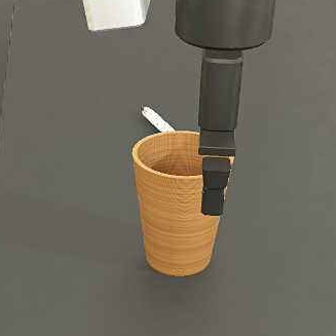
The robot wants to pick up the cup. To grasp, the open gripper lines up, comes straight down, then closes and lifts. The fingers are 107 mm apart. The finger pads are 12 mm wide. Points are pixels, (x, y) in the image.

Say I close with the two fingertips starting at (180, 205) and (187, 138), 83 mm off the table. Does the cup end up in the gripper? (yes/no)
yes
